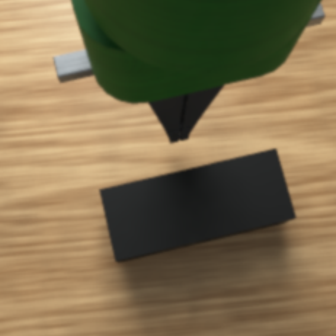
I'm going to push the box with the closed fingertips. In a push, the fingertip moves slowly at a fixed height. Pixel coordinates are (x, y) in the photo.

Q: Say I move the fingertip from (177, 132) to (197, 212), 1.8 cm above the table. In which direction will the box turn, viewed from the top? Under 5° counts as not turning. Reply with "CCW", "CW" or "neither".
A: neither
